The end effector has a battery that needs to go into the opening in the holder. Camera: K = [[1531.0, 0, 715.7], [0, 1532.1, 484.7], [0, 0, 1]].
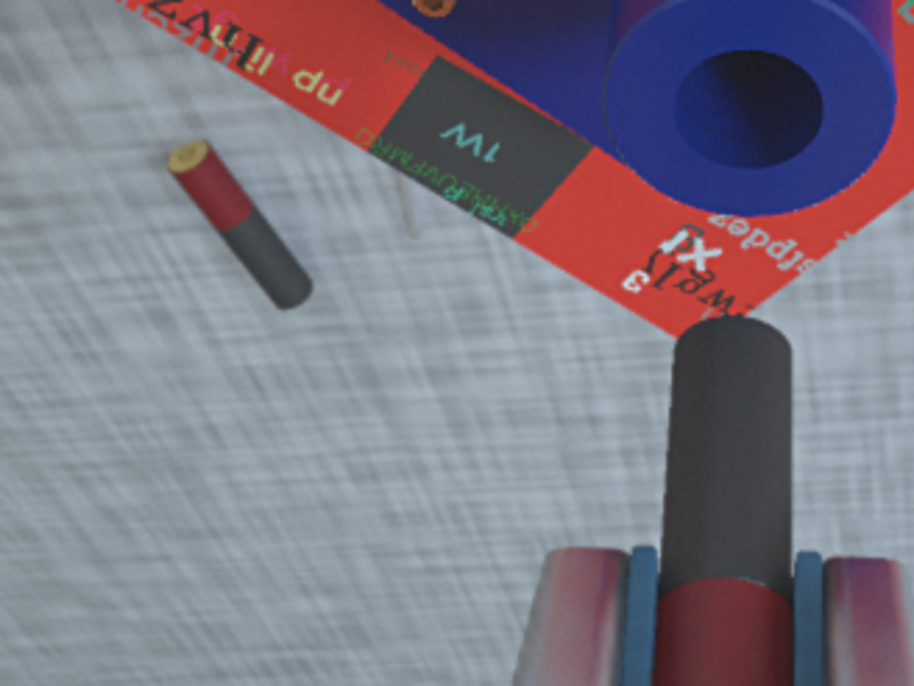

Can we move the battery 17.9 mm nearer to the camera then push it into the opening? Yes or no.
Yes. It's already straight, so go ahead.

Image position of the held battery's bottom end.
[733, 352]

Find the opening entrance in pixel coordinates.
[748, 111]

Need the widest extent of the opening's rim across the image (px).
150 px

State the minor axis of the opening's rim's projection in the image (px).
119 px

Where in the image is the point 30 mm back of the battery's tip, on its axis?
[723, 651]

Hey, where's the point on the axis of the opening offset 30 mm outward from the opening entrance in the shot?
[740, 392]

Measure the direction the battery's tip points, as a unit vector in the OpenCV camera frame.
[0.03, -0.80, 0.60]

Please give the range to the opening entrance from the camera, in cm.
12.9 cm

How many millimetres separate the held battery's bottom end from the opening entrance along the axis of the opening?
10.4 mm

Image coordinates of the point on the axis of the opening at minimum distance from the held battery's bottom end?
[745, 199]

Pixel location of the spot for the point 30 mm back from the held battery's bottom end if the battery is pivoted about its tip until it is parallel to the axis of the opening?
[723, 651]

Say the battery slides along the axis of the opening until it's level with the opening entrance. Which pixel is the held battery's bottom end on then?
[736, 266]

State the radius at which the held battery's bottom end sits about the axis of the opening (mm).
17.9 mm
